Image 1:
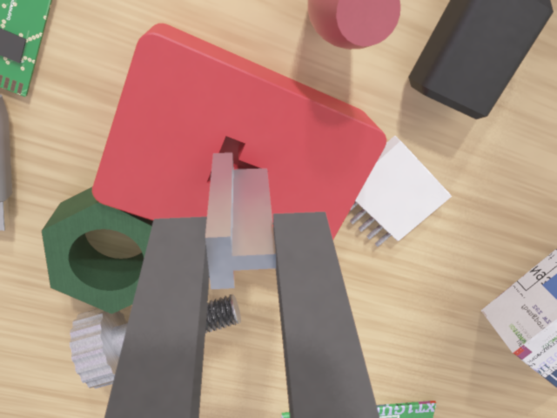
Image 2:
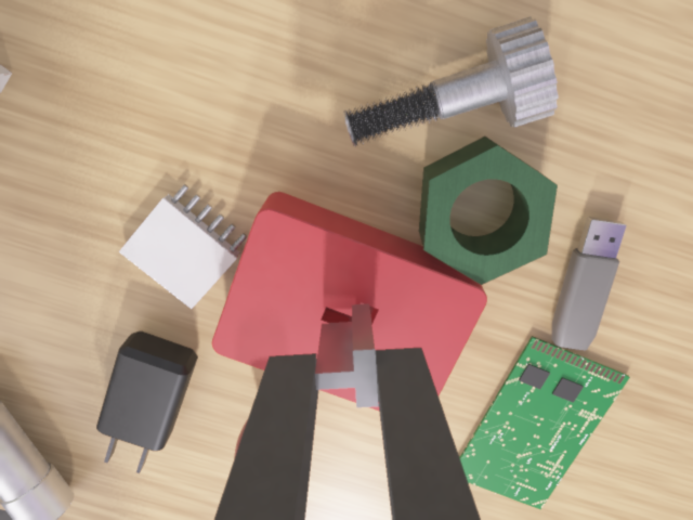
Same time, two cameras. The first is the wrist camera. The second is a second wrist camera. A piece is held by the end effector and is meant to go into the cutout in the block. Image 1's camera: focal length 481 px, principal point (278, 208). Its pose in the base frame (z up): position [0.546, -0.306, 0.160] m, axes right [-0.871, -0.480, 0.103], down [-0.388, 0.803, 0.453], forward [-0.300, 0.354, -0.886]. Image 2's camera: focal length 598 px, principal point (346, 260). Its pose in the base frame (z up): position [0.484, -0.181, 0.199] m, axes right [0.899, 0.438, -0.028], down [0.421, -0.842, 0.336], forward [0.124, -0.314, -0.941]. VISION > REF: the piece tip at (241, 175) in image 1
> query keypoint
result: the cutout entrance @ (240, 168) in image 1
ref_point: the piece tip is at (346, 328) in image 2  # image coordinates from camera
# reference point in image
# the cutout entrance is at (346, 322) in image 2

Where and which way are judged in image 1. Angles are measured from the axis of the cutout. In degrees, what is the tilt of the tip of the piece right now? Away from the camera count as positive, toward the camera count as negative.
-7.0°
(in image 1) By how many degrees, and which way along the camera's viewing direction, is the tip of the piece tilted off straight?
7.0° toward the camera
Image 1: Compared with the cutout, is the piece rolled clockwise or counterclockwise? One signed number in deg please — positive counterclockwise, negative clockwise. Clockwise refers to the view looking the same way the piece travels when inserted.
+25.0
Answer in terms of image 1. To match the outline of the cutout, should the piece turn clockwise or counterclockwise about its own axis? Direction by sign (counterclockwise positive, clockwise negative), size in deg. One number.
-25.0
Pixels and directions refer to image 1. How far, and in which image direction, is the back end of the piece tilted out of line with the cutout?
2.3° to the left
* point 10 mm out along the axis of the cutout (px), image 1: (242, 182)
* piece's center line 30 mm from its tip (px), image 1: (241, 237)
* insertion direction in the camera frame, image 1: [-0.10, -0.45, 0.89]
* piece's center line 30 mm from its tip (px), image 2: (346, 365)
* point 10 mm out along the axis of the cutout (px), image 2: (345, 336)
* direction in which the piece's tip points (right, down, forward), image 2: [0.00, -0.22, 0.98]
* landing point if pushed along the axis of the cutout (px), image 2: (346, 321)
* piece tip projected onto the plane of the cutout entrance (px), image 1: (240, 169)
